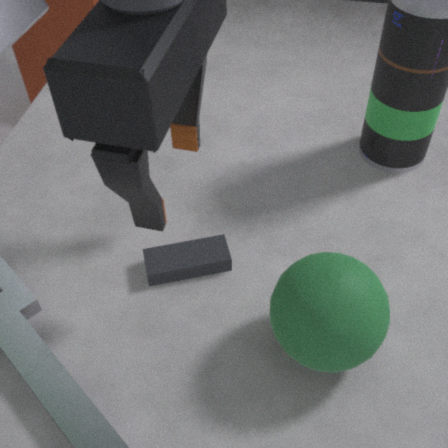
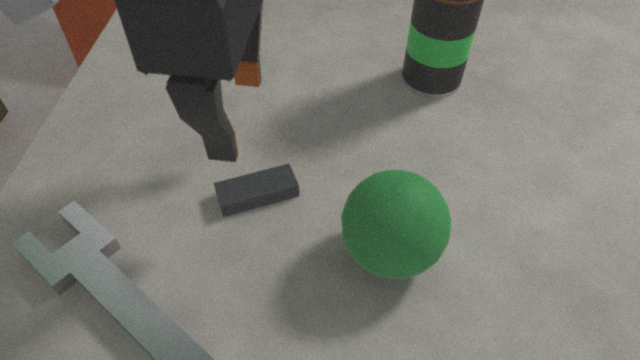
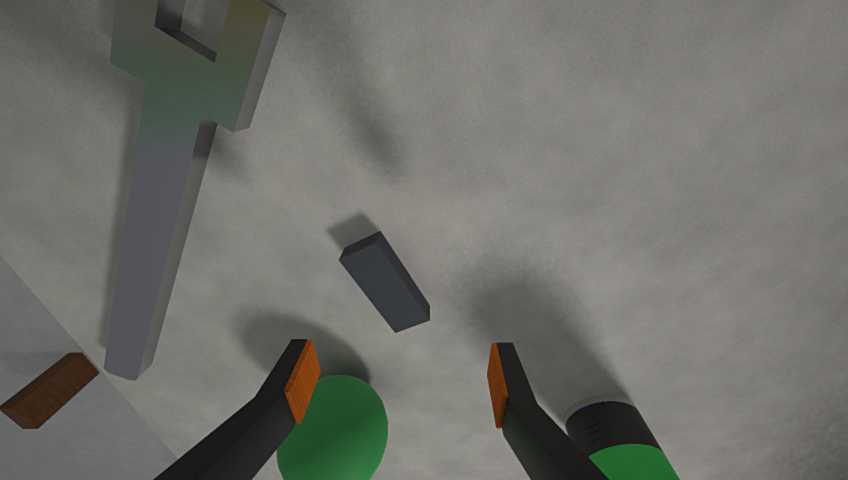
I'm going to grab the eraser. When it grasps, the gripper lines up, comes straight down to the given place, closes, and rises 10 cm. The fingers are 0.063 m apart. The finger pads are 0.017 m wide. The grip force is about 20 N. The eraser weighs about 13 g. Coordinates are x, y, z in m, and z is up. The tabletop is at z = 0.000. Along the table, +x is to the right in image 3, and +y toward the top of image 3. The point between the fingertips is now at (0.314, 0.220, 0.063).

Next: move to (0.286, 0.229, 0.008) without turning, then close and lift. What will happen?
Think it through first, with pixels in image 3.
Open fingertips: (297, 254) and (419, 255)
Their height above the table: 0.008 m
Way in: clear.
The fingers overlap it by 0.004 m from their tips.
Width at the pads: 0.029 m
Once gripped, the pads press on it about 10° from head-on.
Weight: about 13 g
Center of mass: (388, 284), 0.022 m horizontally from the middle of where it's gripped
The pads can hold that.
Answer: It's held firmly, and lifts cleanly.

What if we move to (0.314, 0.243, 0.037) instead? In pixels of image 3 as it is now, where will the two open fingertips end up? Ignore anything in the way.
(328, 262) and (484, 264)

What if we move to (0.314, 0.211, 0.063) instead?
(320, 370) and (486, 374)

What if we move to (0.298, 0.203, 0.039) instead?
(307, 335) and (442, 337)

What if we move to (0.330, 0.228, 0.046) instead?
(368, 307) and (525, 309)

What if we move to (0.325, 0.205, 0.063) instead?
(352, 382) and (514, 385)

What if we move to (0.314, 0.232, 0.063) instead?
(311, 332) and (492, 335)

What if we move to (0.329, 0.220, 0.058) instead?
(360, 345) and (526, 347)

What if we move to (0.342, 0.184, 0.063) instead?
(397, 414) and (547, 418)
